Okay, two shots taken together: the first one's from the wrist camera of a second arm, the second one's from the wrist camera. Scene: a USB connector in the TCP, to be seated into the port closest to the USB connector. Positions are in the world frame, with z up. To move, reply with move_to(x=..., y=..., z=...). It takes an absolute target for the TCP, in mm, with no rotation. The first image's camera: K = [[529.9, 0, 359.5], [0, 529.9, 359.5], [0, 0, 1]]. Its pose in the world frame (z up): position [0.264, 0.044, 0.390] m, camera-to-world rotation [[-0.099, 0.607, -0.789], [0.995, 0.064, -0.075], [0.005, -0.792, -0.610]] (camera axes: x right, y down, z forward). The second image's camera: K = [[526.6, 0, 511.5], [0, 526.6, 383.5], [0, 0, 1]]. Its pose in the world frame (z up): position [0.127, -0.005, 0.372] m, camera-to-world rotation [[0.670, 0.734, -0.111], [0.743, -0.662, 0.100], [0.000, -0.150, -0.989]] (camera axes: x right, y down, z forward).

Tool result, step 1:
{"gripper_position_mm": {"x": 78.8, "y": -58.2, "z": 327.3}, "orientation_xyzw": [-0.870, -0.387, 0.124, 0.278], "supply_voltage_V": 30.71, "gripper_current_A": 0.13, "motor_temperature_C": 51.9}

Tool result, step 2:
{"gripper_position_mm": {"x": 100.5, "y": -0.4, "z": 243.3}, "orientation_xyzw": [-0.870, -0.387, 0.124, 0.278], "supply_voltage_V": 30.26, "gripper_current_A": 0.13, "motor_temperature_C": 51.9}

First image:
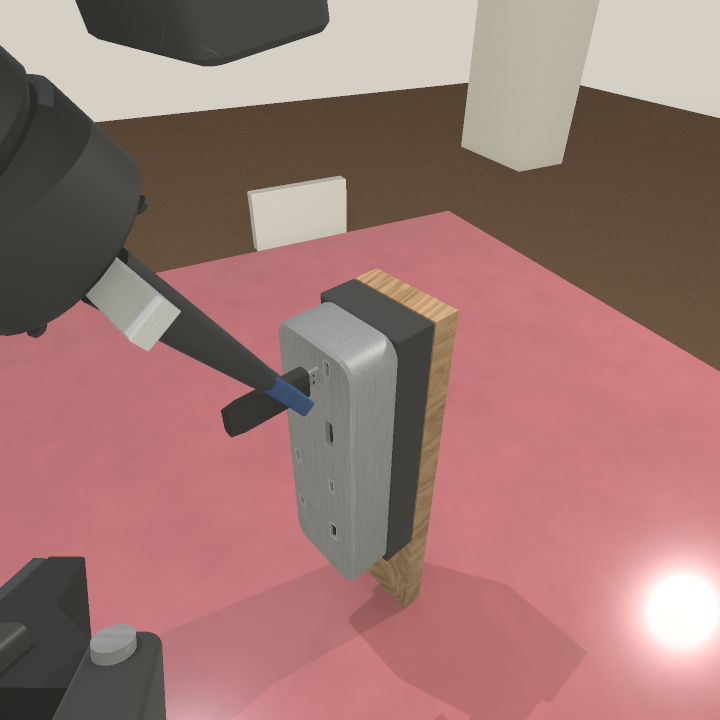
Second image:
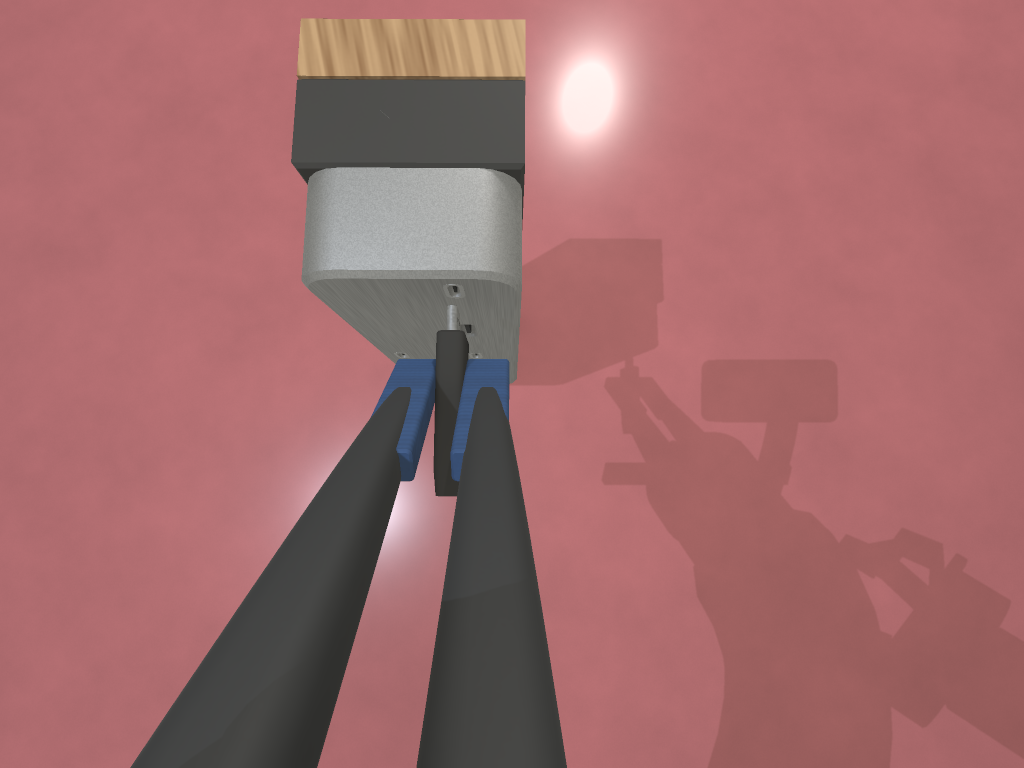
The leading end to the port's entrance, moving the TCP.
move_to(x=97.2, y=2.7, z=243.4)
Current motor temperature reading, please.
51.9 C
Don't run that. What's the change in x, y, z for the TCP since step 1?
{"x": 21.7, "y": 57.8, "z": -84.0}
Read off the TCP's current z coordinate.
243.3 mm
